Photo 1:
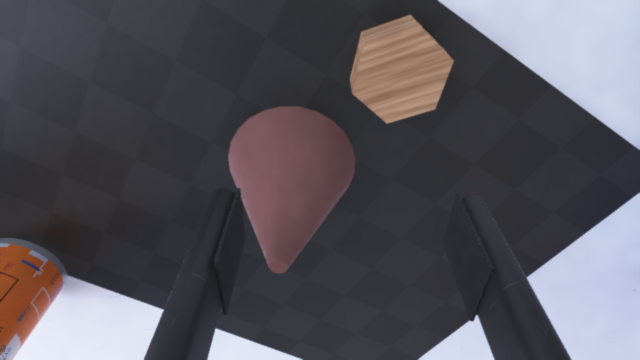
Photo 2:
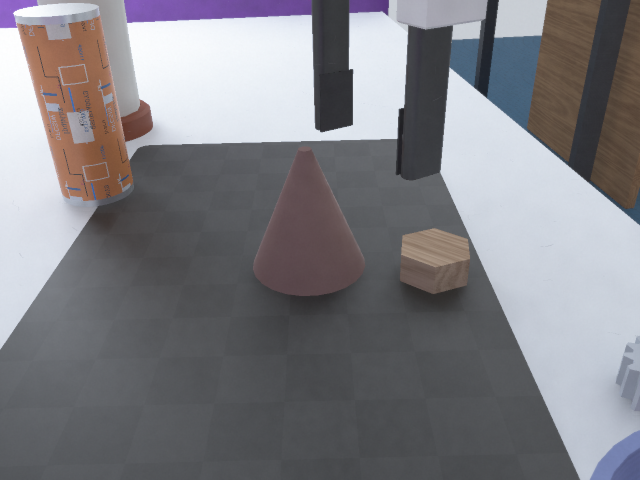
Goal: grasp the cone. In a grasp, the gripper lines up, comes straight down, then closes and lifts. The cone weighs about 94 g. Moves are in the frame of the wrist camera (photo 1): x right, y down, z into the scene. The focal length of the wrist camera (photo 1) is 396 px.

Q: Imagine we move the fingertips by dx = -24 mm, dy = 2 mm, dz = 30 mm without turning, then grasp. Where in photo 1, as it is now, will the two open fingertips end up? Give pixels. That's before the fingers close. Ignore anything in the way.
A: [200, 212] and [369, 217]

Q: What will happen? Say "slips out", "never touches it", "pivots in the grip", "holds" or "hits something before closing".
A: holds

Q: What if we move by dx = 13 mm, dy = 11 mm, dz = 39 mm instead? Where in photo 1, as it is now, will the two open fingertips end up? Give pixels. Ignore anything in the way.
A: [288, 232] and [448, 236]

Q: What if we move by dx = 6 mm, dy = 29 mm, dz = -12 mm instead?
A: [253, 308] and [478, 314]

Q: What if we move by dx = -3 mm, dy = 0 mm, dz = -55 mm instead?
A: [177, 236] and [521, 245]

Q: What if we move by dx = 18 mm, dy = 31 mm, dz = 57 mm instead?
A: [302, 267] and [447, 271]
